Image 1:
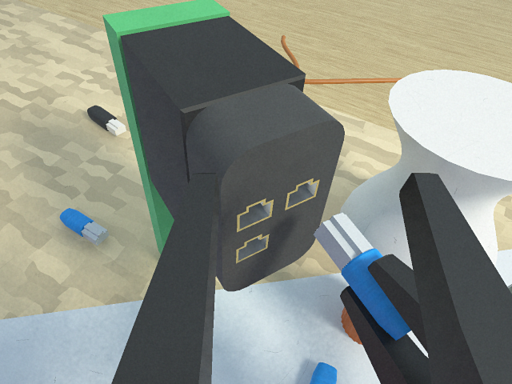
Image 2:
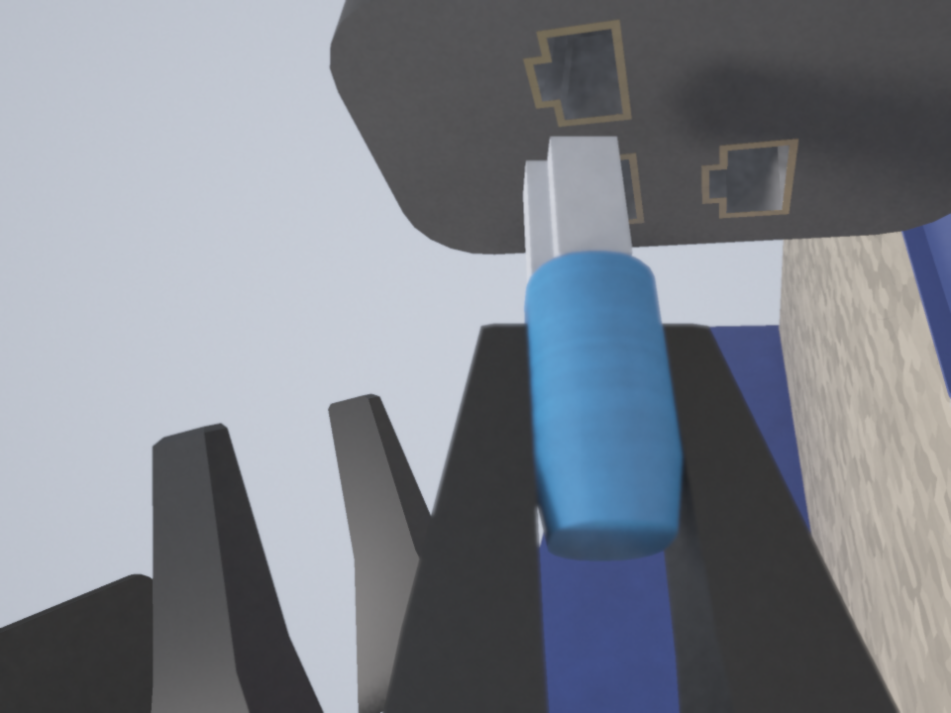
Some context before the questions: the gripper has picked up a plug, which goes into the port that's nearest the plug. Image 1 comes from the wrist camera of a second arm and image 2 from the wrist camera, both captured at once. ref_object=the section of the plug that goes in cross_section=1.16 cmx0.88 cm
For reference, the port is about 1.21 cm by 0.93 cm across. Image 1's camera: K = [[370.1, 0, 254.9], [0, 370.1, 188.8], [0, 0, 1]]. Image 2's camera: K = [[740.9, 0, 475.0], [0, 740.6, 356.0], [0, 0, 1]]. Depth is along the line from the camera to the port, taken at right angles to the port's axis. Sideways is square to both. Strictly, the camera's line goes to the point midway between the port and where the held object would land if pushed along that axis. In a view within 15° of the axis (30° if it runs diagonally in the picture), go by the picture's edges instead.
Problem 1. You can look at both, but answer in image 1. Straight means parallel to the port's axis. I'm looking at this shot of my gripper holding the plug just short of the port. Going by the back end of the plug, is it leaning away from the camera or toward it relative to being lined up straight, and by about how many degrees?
Away from the camera, 7°

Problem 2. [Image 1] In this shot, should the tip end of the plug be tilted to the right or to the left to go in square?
It should be tilted to the left.

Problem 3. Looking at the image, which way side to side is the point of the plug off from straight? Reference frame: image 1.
Right
